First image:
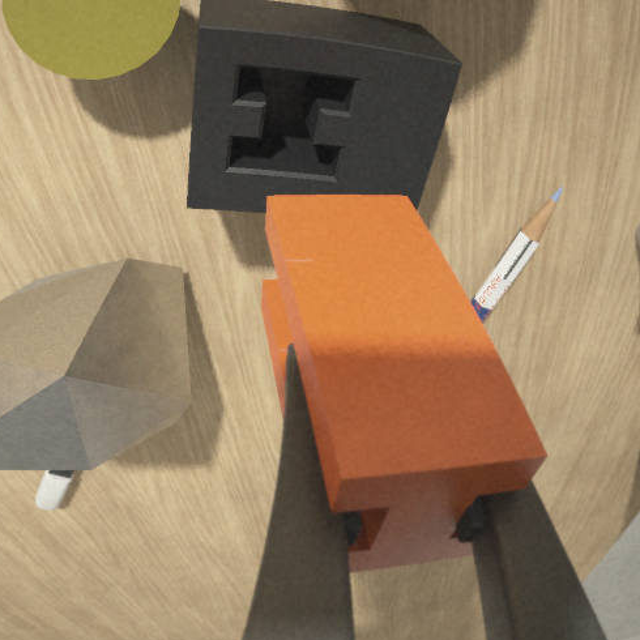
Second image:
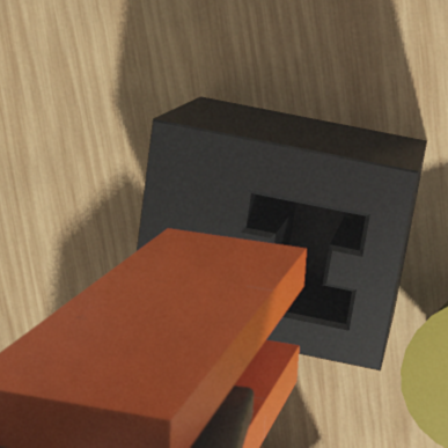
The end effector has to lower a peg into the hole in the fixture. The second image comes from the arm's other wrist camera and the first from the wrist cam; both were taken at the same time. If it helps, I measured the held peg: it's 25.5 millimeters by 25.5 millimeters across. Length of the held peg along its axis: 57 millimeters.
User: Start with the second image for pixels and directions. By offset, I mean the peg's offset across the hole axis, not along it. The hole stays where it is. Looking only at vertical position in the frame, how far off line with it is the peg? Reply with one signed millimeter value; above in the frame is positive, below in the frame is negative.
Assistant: +7 mm

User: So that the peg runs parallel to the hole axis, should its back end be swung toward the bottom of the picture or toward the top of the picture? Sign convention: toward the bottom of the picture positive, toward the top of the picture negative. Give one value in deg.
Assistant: -1

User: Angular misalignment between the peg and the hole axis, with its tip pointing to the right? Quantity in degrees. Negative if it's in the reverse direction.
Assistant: 4

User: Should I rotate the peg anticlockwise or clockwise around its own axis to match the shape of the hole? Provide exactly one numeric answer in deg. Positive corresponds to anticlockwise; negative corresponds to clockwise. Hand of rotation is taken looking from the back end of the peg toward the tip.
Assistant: -5

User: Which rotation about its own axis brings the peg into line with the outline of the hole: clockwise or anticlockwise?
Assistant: clockwise

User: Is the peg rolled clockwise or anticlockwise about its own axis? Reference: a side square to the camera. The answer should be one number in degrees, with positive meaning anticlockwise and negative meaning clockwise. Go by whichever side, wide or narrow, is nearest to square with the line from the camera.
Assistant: 35

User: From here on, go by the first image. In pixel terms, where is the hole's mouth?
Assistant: (290, 125)

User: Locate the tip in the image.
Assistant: (331, 253)

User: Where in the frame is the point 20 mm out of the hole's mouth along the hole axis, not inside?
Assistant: (300, 164)

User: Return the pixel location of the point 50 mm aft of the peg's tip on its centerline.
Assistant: (408, 479)

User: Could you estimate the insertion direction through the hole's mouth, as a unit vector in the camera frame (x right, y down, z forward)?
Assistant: [-0.01, -0.77, 0.64]

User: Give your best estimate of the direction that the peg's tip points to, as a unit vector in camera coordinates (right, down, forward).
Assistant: [-0.08, -0.75, 0.66]

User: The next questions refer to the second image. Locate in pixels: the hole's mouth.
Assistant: (298, 260)

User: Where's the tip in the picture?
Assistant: (232, 305)

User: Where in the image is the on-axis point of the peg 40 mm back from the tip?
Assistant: (129, 423)

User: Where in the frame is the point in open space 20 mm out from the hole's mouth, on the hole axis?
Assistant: (278, 293)

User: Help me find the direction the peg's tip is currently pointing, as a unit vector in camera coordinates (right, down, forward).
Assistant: [0.15, -0.21, 0.97]

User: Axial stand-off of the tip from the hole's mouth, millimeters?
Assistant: 43 mm

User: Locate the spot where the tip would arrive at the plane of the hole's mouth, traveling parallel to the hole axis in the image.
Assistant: (285, 232)

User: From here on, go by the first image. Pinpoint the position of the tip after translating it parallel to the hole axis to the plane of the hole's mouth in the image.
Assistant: (303, 149)

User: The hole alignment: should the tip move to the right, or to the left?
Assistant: left

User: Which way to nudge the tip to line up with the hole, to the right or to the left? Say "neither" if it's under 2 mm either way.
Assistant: neither

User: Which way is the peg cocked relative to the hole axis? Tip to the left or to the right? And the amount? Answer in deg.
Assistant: left, 4°

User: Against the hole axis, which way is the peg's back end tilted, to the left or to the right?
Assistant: right
